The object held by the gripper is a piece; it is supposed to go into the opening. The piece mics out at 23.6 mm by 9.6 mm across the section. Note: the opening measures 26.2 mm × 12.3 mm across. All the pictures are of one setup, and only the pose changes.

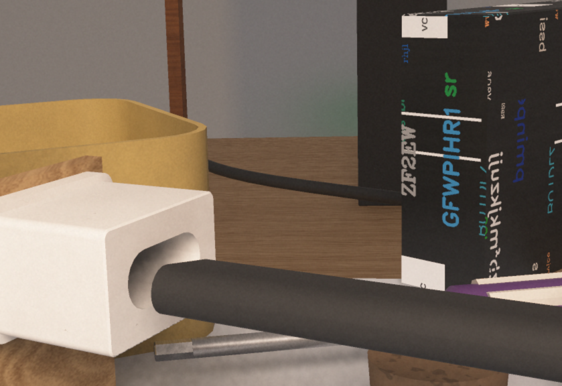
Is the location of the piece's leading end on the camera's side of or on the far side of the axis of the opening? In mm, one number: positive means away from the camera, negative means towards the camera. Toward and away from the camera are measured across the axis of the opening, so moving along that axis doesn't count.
-5
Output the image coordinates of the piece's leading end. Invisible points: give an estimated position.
(185, 285)
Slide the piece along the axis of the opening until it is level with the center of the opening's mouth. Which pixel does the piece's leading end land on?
(151, 280)

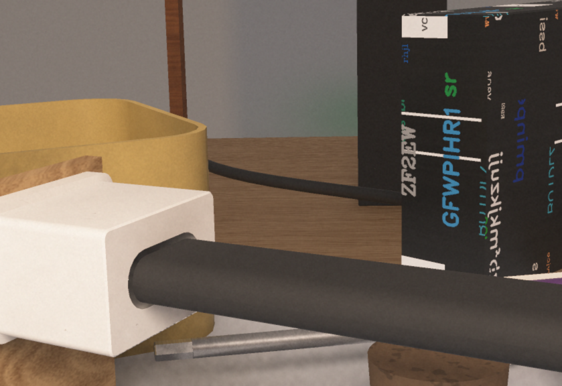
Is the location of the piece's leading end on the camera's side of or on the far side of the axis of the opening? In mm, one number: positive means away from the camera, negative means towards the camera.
0
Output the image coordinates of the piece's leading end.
(166, 269)
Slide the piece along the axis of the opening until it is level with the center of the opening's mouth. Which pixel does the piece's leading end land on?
(165, 269)

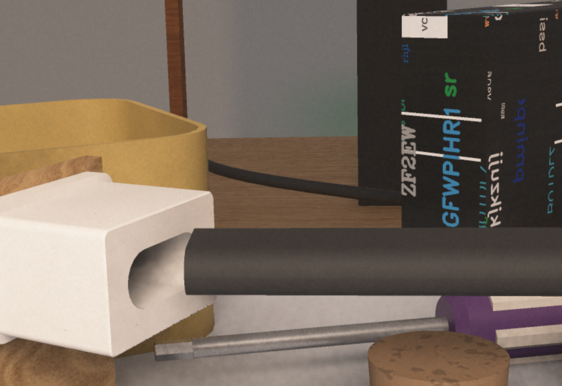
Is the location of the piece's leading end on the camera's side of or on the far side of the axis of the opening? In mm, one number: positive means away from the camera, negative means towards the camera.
0
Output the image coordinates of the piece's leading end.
(190, 260)
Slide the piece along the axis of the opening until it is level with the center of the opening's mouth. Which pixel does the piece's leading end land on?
(168, 257)

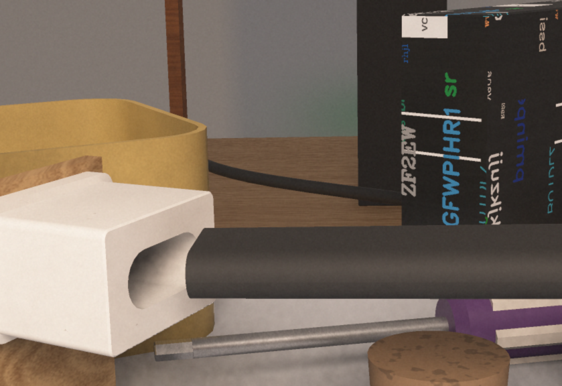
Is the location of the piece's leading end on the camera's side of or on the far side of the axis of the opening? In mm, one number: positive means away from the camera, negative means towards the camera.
1
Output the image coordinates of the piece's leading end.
(197, 262)
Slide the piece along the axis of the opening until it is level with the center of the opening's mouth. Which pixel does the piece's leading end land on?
(169, 258)

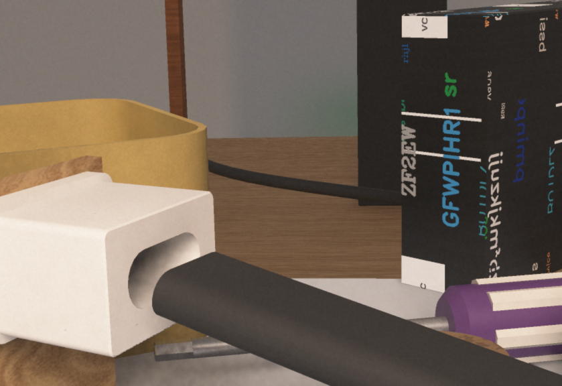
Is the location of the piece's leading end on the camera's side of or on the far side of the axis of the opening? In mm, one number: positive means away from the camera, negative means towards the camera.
-2
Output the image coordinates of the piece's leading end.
(188, 282)
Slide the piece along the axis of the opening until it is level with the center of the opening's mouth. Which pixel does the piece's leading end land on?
(159, 278)

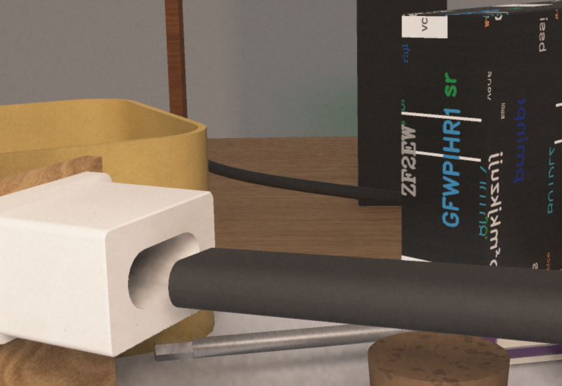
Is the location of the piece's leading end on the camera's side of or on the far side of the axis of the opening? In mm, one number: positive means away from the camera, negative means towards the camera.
4
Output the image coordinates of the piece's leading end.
(196, 276)
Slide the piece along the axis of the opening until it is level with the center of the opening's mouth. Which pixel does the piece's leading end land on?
(176, 273)

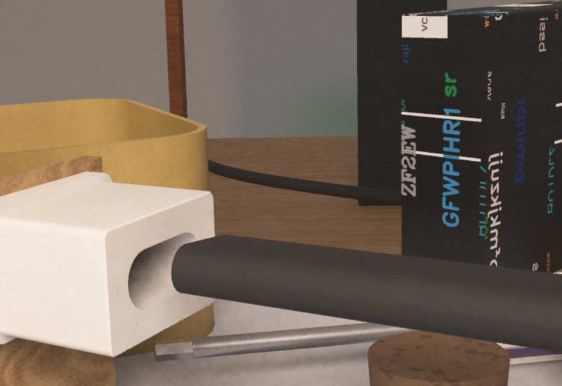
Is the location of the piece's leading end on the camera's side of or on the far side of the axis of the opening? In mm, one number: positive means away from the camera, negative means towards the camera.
-3
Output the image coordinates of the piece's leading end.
(204, 262)
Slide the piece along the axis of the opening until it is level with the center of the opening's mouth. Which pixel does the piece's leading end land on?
(160, 256)

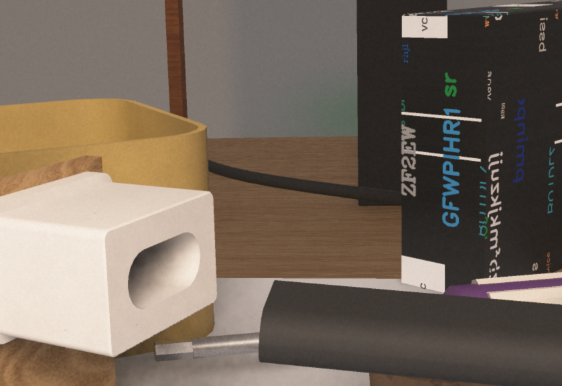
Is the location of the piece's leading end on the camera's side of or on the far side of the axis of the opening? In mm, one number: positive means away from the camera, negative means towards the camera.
-14
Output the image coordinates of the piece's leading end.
(267, 319)
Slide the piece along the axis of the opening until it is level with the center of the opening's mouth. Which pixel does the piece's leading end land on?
(120, 295)
